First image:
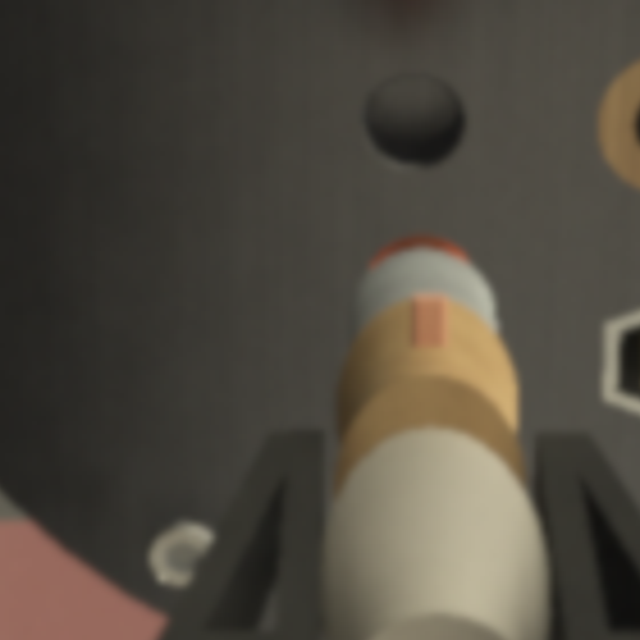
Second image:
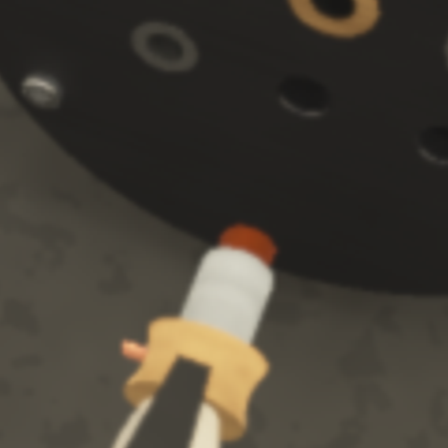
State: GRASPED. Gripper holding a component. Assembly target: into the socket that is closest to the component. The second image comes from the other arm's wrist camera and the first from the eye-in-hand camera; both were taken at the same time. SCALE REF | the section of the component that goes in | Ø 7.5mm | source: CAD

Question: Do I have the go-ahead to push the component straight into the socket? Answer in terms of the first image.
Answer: Yes. It's lined up and straight, so push it straight in.
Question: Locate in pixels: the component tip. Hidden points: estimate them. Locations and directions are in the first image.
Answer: x=420, y=280
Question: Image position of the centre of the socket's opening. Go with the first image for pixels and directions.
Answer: x=413, y=122
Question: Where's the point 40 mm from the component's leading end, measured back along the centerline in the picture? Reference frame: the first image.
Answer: x=435, y=608
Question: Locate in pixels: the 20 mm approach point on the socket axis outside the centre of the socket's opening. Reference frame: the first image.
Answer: x=418, y=230
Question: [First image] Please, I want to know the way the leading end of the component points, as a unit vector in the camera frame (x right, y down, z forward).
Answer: [0.00, -0.37, 0.93]
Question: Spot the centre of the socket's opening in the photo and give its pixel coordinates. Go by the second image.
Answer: x=304, y=95
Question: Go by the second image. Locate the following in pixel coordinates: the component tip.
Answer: x=249, y=242
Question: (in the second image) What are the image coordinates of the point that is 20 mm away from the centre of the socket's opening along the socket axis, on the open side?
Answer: x=265, y=198
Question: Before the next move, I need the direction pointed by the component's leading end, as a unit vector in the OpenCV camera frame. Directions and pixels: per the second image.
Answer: [0.38, -0.75, 0.54]
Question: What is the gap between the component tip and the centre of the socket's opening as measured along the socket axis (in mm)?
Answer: 28 mm
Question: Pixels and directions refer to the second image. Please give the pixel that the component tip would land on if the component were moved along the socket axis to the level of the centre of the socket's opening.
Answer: x=304, y=95
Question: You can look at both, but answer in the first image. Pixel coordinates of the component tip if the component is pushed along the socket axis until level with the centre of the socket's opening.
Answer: x=413, y=122
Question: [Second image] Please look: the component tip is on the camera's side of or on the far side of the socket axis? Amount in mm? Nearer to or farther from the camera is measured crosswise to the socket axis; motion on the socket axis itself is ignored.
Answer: 0 mm
